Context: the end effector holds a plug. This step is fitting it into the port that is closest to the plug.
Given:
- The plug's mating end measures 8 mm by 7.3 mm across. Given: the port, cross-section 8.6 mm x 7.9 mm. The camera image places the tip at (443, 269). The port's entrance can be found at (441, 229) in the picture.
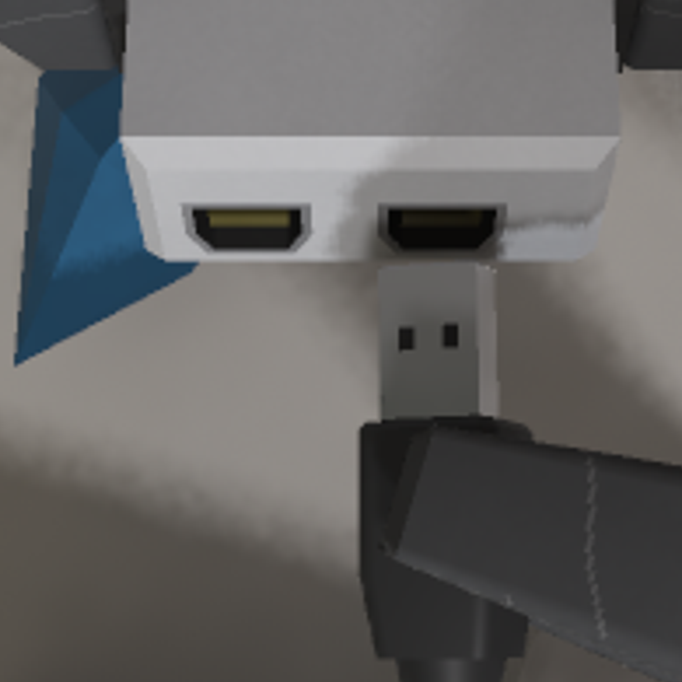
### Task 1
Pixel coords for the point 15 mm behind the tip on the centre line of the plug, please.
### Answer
(446, 463)

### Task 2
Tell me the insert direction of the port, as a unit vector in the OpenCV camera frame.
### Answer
[0.00, -0.89, 0.45]

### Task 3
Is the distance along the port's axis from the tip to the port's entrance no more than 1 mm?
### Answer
no

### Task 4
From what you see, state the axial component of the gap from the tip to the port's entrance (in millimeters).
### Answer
5.4

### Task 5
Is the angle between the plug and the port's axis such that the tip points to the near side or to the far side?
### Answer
near side

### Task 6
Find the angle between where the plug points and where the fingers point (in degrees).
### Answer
72.4

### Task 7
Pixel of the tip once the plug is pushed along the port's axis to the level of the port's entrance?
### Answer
(442, 207)

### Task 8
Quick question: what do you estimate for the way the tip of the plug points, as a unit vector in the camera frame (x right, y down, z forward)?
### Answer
[-0.01, -0.98, 0.20]

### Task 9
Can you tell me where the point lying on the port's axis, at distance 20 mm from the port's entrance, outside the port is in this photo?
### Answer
(444, 465)

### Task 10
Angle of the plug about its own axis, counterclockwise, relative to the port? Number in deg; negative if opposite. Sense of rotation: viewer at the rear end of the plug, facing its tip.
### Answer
22.0

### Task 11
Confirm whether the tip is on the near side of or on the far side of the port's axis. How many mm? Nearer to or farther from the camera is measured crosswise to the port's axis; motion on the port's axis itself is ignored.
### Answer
4.1 mm to the near side

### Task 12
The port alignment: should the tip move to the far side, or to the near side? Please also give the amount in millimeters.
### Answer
4.1 mm to the far side

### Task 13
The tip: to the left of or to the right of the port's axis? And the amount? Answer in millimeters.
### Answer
0.1 mm right
